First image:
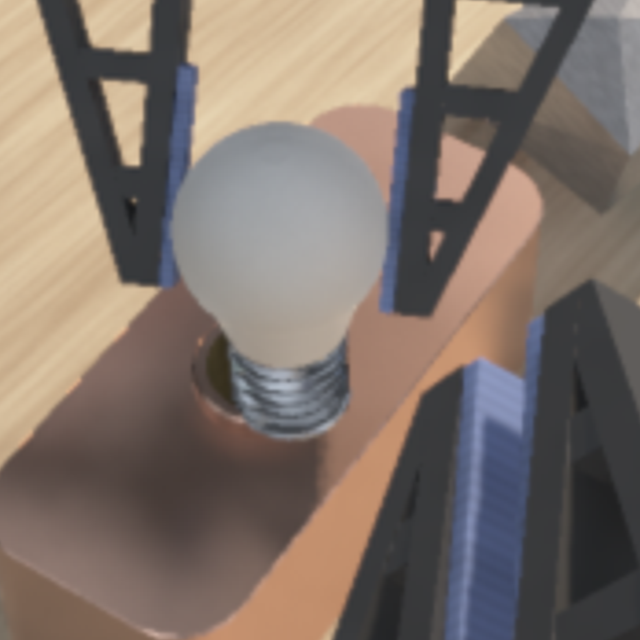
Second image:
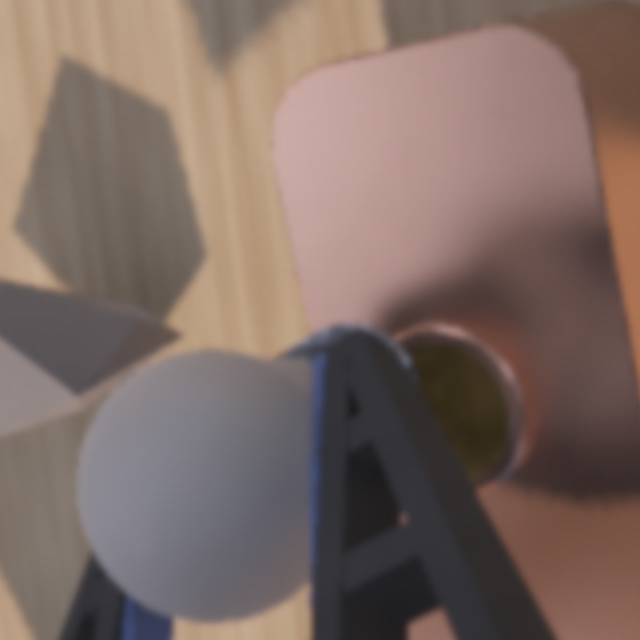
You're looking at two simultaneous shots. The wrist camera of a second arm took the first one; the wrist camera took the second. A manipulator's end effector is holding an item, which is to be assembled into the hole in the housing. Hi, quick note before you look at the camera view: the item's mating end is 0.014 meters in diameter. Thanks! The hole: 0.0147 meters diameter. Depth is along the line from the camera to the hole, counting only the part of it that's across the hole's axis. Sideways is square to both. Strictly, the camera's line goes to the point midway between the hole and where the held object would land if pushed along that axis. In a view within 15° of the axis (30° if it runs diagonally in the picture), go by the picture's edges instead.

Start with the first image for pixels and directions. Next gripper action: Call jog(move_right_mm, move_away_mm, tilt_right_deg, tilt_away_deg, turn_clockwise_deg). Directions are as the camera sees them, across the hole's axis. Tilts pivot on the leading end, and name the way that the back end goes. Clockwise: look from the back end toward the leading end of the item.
jog(-3.0, 7.7, 1, -3, 0)
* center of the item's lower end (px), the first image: (292, 397)
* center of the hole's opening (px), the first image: (265, 363)
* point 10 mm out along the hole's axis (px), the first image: (263, 312)
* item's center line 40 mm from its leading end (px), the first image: (275, 159)
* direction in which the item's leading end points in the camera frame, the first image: [0.01, 0.69, 0.72]
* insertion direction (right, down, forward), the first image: [-0.01, 0.66, 0.75]
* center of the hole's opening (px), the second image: (441, 412)
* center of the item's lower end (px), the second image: (358, 383)
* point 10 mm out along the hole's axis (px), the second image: (396, 443)
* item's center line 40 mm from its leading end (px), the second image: (143, 532)
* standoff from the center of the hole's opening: 3.2 mm
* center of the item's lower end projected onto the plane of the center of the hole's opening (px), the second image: (373, 375)
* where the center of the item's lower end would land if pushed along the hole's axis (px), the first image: (293, 413)

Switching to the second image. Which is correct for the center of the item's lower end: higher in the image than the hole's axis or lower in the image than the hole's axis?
higher

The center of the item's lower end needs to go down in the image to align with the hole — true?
yes
